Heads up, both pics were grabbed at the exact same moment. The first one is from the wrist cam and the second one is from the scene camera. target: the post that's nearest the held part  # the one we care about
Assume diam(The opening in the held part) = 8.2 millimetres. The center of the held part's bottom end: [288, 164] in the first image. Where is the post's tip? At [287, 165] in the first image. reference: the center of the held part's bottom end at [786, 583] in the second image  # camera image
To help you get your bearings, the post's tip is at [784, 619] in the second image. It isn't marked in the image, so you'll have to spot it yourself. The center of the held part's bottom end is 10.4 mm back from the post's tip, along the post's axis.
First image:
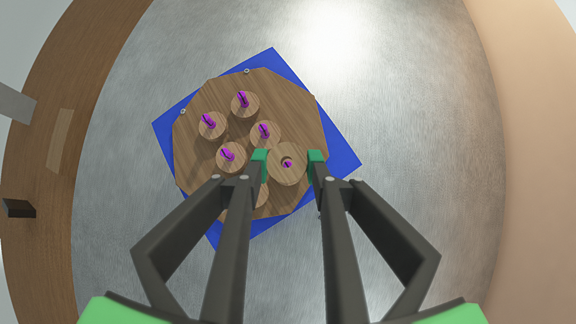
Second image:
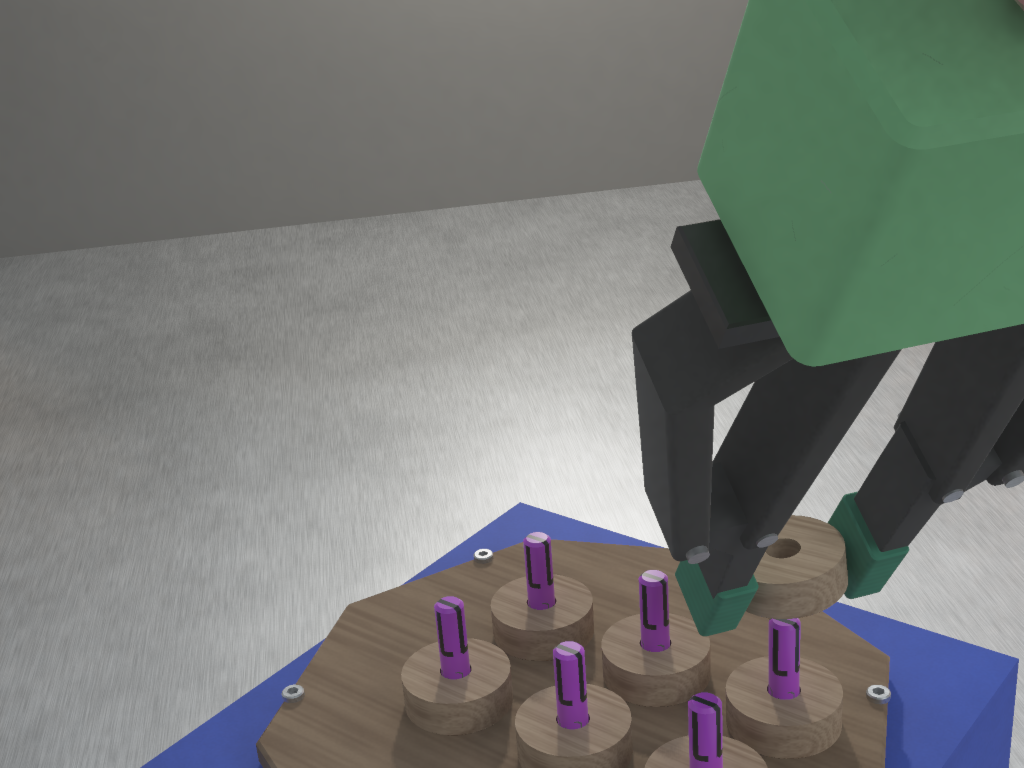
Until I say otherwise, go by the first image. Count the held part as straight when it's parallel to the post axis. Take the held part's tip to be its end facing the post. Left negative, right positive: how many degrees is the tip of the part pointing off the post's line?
6°

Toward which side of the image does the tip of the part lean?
Right
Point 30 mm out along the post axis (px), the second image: [785, 509]
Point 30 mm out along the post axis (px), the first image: [288, 158]
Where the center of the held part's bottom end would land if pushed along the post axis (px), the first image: [287, 166]
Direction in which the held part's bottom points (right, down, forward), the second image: [0.18, 0.88, 0.44]
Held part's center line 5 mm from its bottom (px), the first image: [287, 163]
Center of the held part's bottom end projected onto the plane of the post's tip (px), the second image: [786, 620]
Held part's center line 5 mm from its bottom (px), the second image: [784, 565]
